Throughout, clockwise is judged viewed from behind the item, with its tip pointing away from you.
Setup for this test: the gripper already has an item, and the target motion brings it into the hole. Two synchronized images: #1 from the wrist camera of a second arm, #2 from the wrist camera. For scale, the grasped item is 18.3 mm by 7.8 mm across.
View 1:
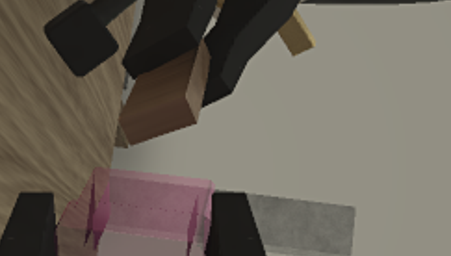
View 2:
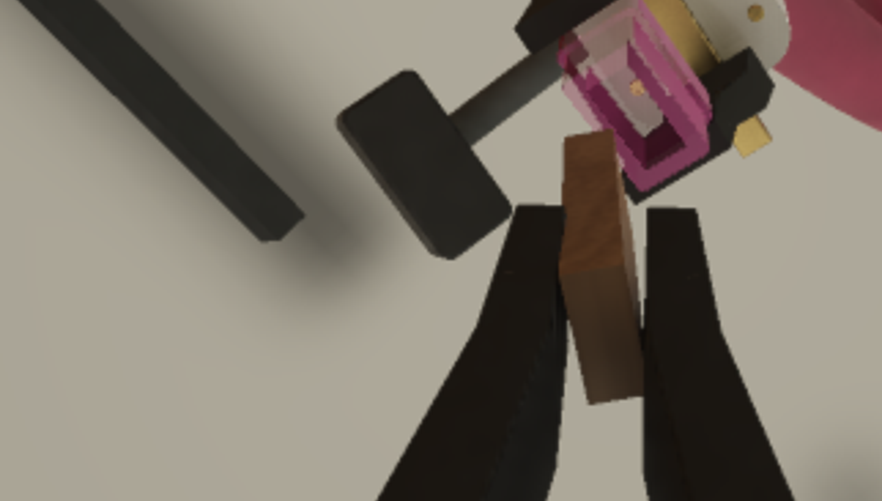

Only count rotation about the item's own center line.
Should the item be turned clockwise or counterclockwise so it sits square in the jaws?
Clockwise
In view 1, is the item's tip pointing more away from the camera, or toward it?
Toward
